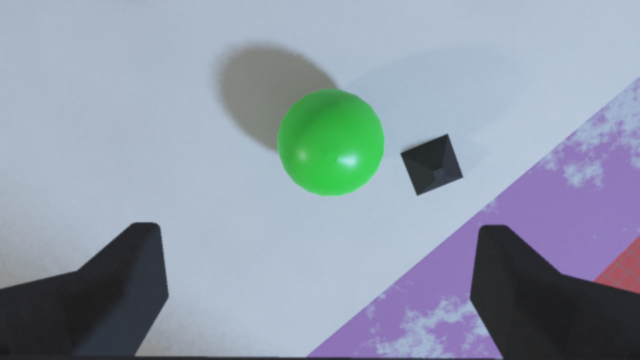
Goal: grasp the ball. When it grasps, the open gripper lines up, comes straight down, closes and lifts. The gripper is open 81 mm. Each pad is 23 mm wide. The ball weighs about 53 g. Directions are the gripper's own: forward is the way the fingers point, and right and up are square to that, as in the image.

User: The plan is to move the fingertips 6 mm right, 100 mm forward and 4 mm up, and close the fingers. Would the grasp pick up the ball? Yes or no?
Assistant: No
